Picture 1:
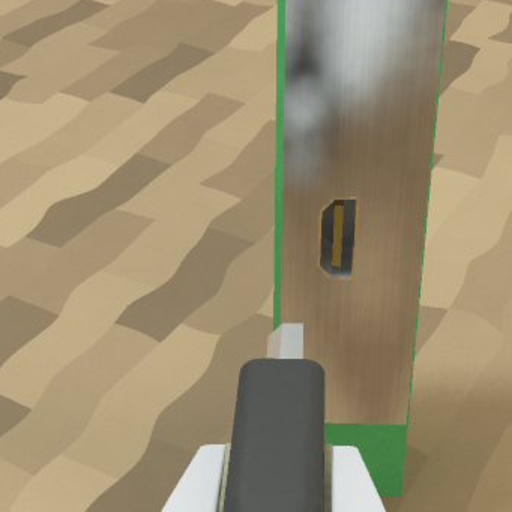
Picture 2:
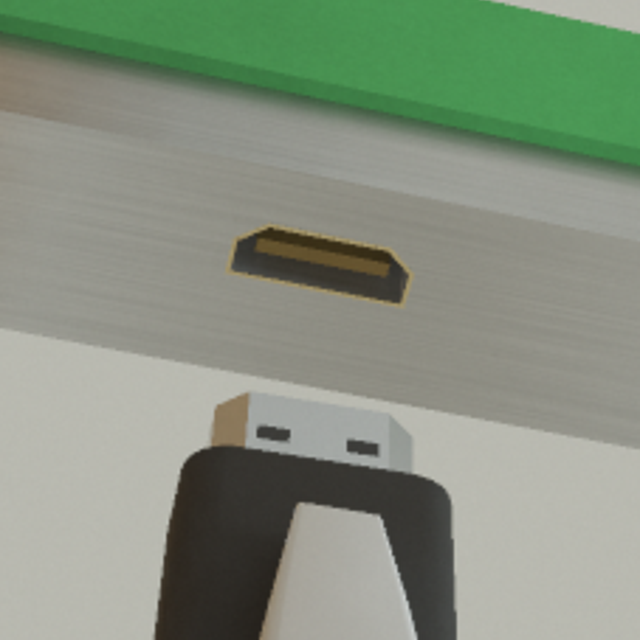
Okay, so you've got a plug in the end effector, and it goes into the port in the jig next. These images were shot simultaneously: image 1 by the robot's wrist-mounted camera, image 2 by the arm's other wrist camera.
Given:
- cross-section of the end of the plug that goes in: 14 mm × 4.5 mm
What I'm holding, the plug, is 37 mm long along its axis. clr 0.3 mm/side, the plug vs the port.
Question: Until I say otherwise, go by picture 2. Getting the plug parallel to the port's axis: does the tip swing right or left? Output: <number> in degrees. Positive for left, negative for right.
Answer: -1
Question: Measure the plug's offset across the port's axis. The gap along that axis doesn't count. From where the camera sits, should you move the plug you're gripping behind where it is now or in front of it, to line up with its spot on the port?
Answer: Behind
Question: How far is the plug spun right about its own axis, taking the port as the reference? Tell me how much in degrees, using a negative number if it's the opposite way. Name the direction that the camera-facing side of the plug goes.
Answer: -1
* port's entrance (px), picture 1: (337, 239)
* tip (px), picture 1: (286, 364)
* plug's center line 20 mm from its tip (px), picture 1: (278, 477)
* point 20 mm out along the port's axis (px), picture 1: (337, 322)
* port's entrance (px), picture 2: (322, 263)
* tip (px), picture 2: (313, 424)
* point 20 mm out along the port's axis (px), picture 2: (310, 422)
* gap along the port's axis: 28 mm
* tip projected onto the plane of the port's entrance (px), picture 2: (329, 197)
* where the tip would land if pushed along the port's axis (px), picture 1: (293, 243)
